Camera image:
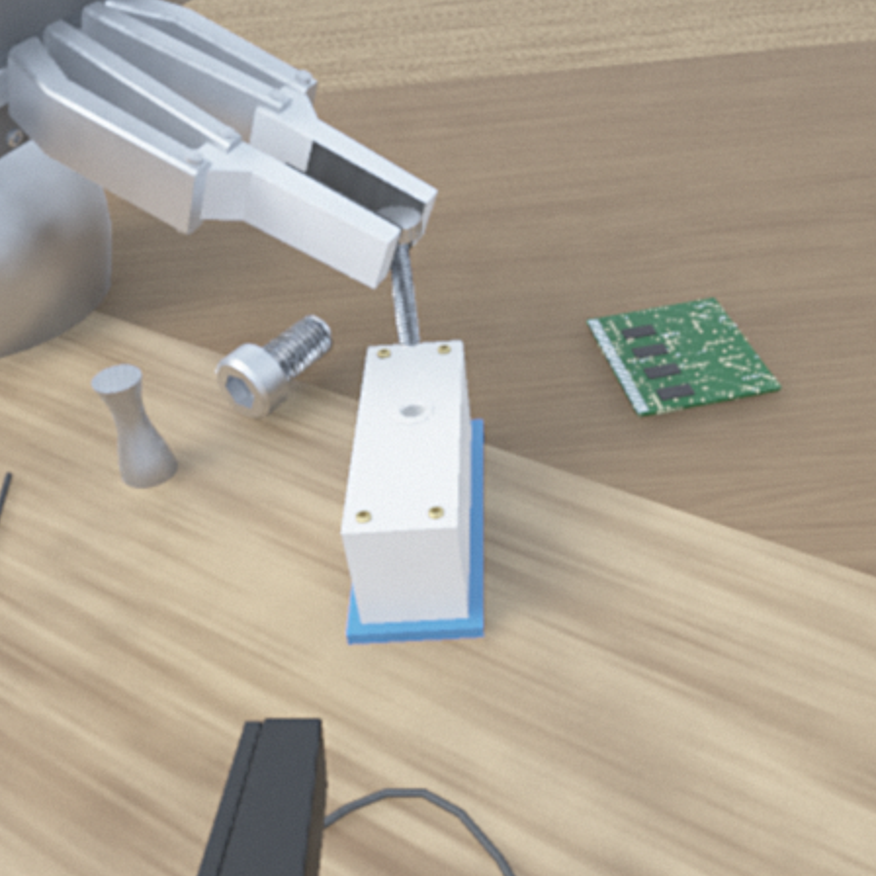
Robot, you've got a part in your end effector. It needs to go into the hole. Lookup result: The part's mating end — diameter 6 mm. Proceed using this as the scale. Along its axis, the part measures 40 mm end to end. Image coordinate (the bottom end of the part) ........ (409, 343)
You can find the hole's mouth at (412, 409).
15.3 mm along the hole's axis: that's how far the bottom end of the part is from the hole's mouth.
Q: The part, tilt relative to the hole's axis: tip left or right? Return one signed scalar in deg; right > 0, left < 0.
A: -1

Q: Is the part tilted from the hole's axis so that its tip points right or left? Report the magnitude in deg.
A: Left, 1°

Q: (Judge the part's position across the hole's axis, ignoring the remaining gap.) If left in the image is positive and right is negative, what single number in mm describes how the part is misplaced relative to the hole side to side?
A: -2.0 mm

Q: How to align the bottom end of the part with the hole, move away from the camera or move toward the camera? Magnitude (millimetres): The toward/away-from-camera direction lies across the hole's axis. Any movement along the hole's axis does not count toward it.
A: Toward, 11.9 mm

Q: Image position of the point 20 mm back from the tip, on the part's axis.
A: (402, 282)

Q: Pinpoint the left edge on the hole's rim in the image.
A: (400, 410)

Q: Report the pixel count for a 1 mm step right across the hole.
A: 3.4

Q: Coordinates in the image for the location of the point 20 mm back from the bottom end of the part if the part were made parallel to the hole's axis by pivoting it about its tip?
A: (400, 282)

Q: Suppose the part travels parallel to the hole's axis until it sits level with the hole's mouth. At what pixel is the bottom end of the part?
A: (416, 386)

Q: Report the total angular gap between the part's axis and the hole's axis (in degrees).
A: 2°
